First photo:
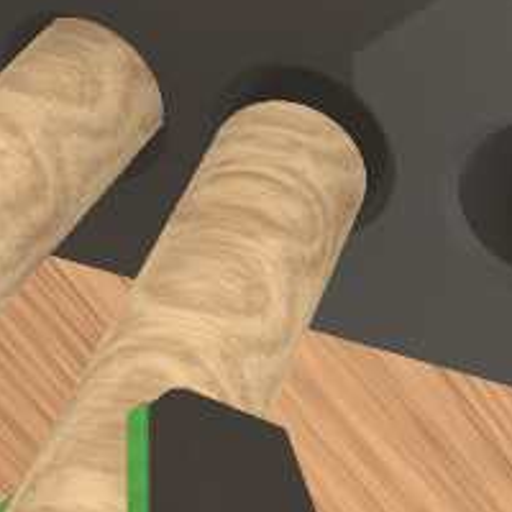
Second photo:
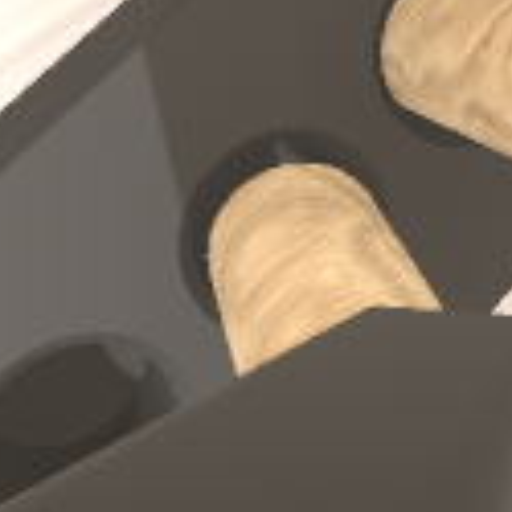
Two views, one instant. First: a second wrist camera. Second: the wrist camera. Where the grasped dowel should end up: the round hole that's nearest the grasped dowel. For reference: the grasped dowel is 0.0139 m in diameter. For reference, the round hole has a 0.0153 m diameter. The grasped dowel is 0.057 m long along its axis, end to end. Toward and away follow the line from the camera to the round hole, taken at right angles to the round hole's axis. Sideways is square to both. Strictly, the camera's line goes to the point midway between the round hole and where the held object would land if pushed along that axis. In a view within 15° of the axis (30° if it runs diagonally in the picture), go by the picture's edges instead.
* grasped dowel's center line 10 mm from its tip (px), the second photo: x=317, y=290
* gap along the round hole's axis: 2.2 mm
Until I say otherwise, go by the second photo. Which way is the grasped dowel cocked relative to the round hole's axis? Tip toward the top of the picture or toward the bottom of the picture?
up
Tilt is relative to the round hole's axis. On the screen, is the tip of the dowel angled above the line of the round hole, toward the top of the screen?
Yes
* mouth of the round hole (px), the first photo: x=300, y=152
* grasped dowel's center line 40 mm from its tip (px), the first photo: x=138, y=474
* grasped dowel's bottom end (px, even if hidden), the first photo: x=290, y=166
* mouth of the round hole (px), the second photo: x=288, y=234
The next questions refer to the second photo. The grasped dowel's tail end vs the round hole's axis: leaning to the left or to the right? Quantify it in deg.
left, 5 deg
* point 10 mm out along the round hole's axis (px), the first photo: x=252, y=216
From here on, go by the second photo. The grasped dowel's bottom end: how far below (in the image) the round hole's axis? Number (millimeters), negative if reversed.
0.0
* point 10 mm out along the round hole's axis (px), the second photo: x=321, y=266
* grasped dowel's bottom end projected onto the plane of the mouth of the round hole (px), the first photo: x=300, y=152
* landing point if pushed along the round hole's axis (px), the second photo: x=287, y=234
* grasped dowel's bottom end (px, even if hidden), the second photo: x=294, y=241
